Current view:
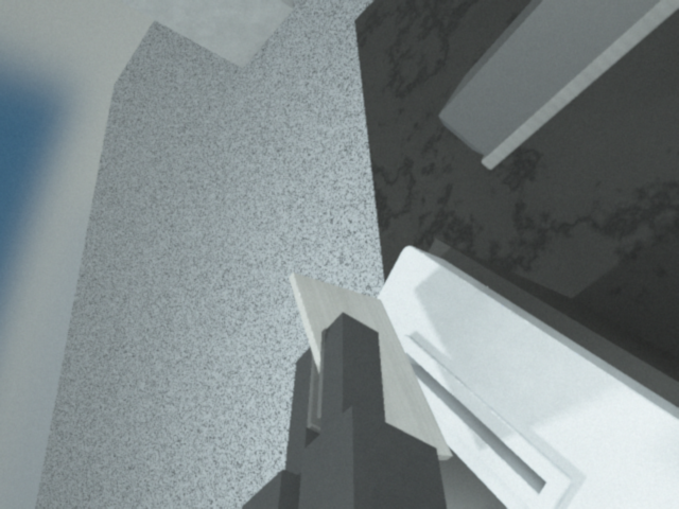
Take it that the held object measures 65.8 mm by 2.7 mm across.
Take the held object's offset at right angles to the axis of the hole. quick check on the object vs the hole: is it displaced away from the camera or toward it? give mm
away from the camera, 20.0 mm
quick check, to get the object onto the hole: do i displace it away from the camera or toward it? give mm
toward the camera, 20.0 mm
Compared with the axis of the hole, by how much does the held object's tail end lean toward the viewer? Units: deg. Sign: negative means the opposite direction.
0
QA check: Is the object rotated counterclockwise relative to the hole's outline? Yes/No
No
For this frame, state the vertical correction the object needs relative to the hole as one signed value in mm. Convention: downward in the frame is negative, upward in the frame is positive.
-10.6 mm
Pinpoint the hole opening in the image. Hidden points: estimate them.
[462, 412]
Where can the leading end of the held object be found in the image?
[410, 370]
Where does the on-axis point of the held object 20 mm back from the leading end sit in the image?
[369, 362]
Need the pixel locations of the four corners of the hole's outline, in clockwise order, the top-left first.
[405, 351], [546, 482], [538, 494], [400, 361]
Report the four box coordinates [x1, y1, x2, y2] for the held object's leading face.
[377, 299, 452, 460]
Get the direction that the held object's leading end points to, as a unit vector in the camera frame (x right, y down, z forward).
[0.76, 0.26, 0.60]
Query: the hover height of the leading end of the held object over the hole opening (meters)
0.0055
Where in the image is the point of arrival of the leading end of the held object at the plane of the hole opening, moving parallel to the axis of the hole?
[420, 373]
